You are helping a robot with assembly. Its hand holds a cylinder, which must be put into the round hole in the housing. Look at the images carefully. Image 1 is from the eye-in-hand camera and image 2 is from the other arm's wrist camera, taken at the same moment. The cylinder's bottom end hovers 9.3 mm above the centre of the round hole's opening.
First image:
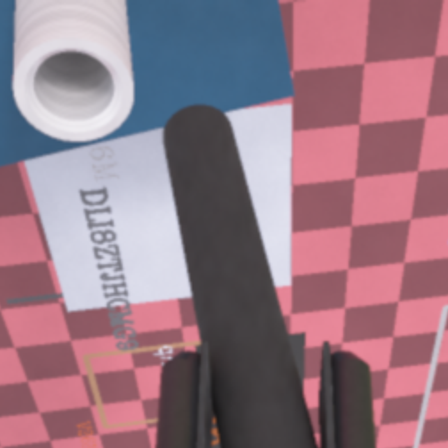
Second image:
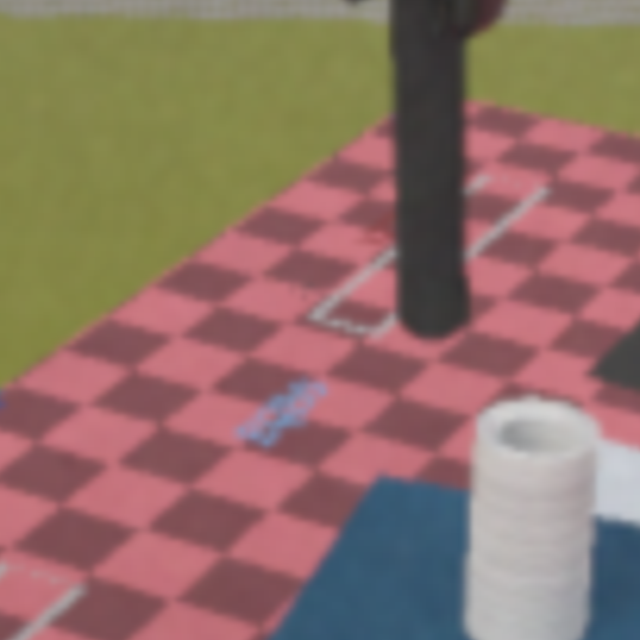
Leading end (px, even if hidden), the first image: [196, 128]
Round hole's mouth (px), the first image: [74, 92]
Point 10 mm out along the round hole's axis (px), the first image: [76, 142]
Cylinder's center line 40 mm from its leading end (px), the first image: [252, 375]
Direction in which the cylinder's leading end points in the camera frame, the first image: [-0.18, -0.78, 0.60]
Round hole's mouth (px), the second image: [538, 429]
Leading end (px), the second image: [433, 331]
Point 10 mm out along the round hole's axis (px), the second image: [543, 355]
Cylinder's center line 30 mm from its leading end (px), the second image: [429, 99]
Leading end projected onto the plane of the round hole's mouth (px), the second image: [430, 398]
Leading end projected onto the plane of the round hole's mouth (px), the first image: [189, 83]

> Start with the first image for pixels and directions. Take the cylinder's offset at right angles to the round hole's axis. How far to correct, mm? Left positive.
15 mm

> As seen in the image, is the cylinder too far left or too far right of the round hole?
Too far right

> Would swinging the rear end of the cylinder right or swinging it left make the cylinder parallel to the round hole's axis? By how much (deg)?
Left, 2°

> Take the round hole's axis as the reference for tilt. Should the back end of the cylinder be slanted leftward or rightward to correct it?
It should be slanted leftward.

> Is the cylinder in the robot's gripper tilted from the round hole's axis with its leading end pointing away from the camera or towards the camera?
Away

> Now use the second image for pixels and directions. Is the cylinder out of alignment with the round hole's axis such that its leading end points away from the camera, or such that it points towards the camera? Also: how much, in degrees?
Away, 1°

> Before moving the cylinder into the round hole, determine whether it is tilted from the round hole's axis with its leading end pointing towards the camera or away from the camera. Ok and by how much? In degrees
Away, 1°

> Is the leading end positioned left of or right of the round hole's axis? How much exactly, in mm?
Left, 13 mm

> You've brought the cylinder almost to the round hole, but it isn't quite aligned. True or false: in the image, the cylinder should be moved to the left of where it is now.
False
